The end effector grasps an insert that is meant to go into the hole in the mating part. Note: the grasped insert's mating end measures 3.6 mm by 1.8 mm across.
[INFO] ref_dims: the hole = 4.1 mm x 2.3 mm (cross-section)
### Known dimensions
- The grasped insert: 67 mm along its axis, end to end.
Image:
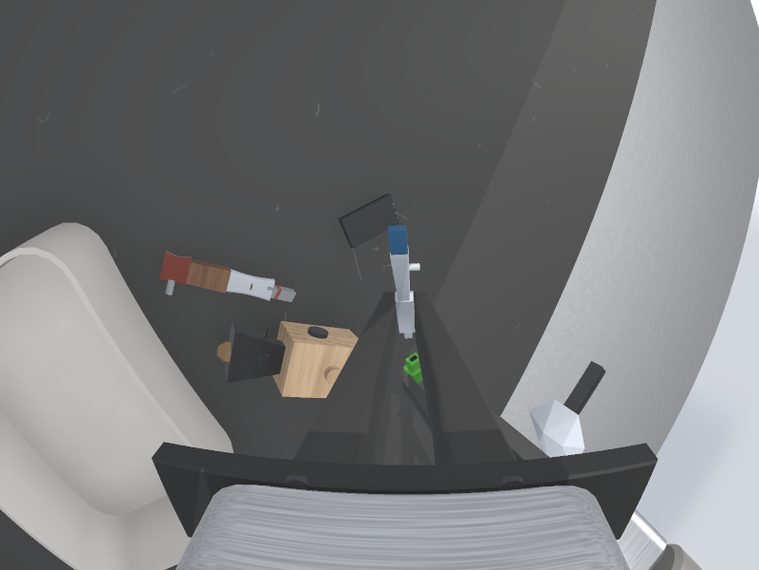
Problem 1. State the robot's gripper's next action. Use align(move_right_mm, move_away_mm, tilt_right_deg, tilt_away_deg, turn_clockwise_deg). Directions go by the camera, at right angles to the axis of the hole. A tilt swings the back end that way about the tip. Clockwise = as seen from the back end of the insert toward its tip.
align(1.5, 1.7, 0, 1, -37)
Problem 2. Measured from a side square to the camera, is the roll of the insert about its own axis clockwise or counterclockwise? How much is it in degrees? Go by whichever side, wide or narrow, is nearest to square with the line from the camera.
Unclear from this view: probably between 10° clockwise and 28° counterclockwise. A closer look or another angle would help.
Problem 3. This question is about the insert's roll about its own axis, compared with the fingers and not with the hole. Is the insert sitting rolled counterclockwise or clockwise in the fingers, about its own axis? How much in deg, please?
Hard to tell from this view: somewhere between 21° clockwise and 17° counterclockwise. I'd look again from closer, or from another side.
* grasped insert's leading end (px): [408, 336]
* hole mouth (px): [413, 358]
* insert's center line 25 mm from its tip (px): [405, 305]
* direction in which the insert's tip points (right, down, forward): [0.09, 0.63, 0.77]
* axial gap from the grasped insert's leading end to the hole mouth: 24.5 mm
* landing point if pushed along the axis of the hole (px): [410, 361]
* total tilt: 1°
